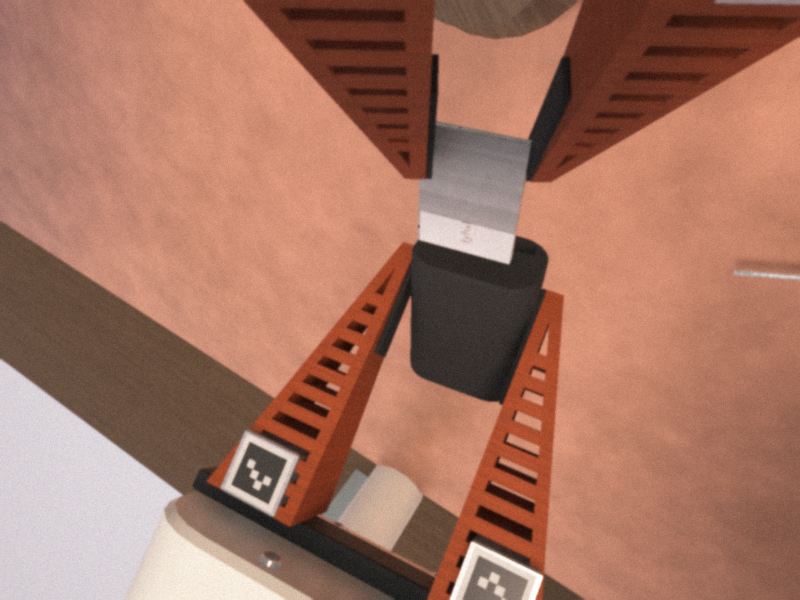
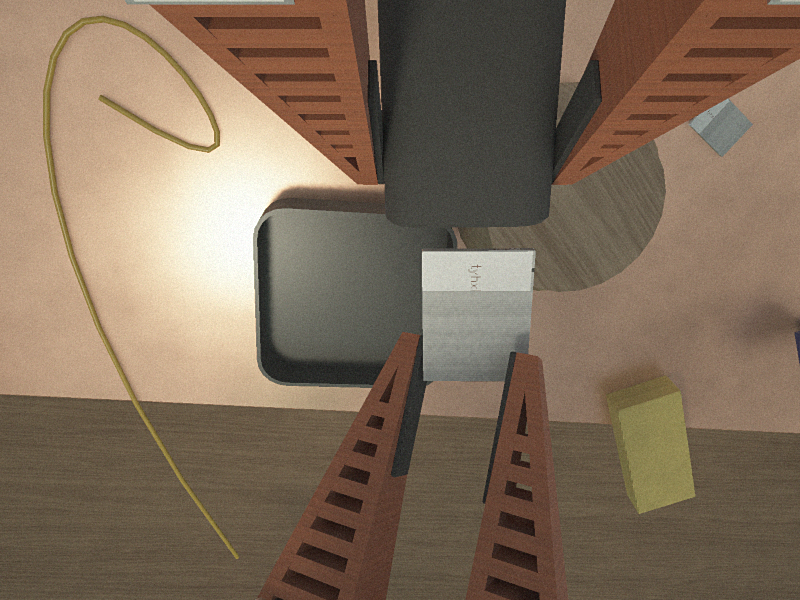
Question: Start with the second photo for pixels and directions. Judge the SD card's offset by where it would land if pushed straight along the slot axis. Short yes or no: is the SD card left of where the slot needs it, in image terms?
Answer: No
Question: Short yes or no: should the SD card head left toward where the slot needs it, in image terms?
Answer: Yes
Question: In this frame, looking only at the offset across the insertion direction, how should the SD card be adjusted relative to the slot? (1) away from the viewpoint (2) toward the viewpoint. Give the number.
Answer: 1
